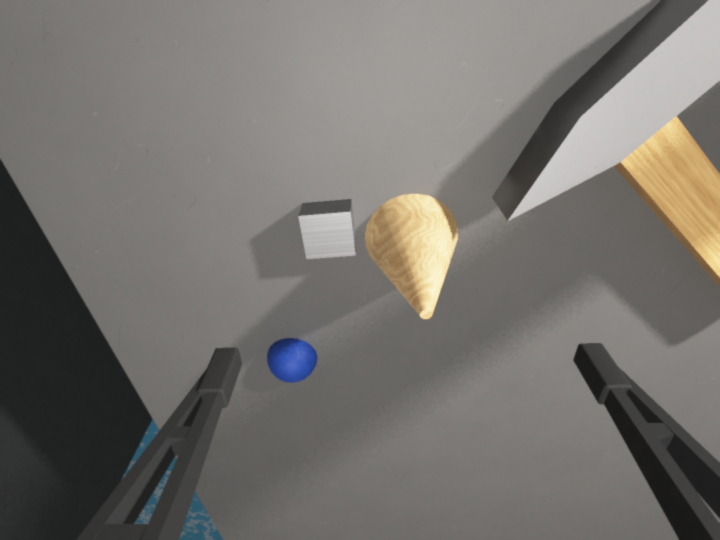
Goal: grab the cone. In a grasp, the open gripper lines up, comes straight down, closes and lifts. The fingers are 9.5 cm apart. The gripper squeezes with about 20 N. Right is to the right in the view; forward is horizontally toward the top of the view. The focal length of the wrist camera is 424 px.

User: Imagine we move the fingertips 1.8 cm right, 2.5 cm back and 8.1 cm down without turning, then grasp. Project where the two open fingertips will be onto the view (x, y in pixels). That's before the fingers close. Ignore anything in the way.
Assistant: (327, 276) and (527, 273)

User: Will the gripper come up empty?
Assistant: Yes.
